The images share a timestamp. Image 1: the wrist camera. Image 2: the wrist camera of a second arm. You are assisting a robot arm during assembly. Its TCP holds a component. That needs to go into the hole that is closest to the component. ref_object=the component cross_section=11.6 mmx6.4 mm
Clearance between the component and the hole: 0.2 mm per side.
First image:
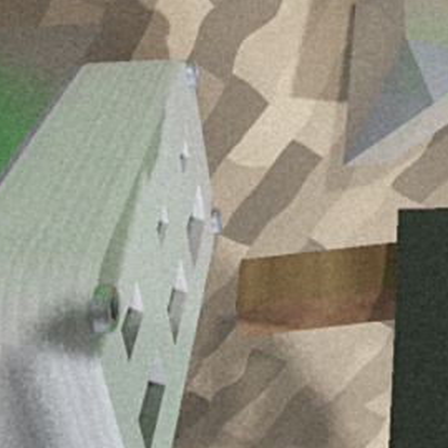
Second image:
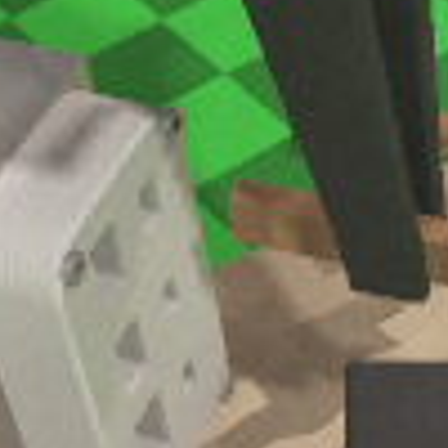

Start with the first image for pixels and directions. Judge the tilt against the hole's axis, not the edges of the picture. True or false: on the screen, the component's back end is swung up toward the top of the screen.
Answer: True
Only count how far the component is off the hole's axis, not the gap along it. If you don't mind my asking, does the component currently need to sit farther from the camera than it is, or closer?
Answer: farther
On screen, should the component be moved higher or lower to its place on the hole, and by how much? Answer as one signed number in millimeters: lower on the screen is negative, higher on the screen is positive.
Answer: -2.6 mm
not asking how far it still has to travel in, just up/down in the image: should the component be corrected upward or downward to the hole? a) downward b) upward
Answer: a
